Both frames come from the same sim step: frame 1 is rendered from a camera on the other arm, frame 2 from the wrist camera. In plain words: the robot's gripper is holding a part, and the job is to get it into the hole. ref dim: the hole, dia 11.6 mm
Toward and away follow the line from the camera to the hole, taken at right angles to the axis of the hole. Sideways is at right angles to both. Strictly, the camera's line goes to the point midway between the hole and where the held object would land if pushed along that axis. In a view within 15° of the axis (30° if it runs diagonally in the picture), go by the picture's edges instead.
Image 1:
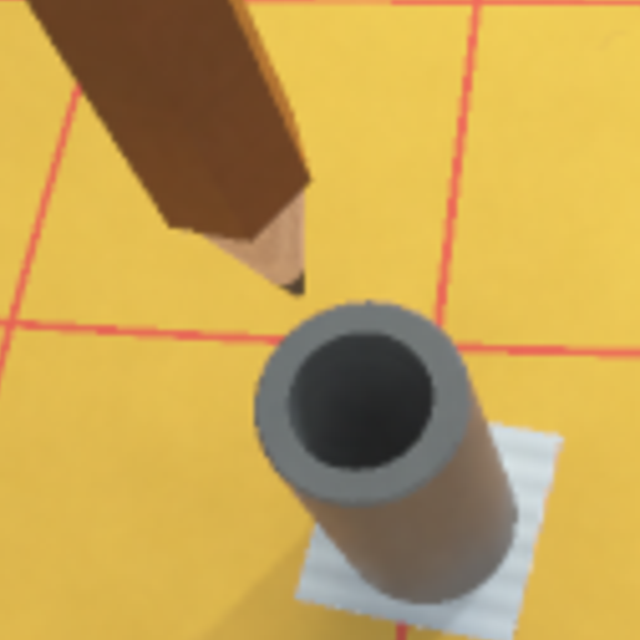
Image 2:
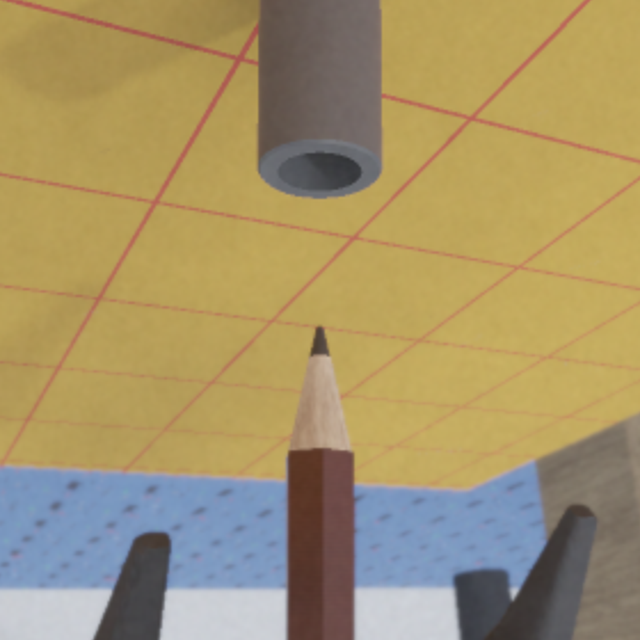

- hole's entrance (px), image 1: (360, 400)
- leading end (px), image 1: (297, 290)
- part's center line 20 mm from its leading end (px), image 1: (219, 146)
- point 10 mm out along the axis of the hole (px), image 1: (333, 353)
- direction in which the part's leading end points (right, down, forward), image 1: [0.10, 0.54, 0.83]
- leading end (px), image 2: (319, 327)
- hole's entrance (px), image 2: (319, 172)
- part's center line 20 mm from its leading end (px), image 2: (319, 474)
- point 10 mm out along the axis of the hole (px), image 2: (319, 241)
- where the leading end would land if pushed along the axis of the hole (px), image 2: (319, 173)
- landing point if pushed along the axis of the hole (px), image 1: (360, 402)

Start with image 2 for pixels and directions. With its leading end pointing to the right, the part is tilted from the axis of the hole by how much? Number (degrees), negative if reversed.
0

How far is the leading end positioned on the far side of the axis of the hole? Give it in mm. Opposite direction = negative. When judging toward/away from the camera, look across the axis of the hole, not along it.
0.2
